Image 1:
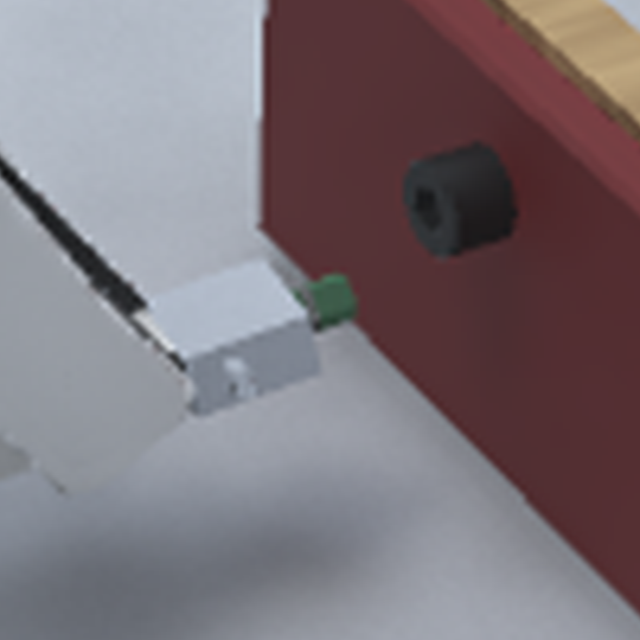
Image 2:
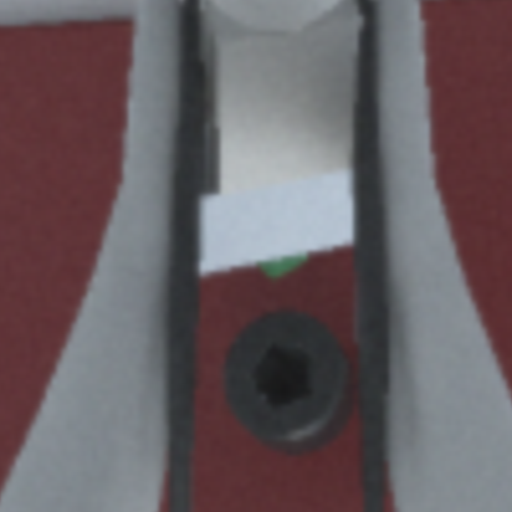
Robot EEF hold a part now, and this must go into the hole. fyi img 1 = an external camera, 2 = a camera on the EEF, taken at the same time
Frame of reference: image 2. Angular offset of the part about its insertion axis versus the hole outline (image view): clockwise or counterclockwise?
counterclockwise
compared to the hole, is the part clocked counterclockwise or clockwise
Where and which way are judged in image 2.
counterclockwise
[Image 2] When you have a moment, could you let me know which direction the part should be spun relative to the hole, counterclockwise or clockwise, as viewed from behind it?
Clockwise
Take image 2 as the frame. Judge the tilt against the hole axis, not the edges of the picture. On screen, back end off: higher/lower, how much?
Higher, 11.2°
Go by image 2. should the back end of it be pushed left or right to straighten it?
left
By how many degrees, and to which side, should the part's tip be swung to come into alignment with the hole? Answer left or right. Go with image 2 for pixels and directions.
9.0 degrees, right
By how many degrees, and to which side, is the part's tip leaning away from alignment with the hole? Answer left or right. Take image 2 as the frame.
9.0 degrees, left
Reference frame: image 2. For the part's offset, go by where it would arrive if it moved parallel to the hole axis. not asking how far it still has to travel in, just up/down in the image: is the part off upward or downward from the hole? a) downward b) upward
b
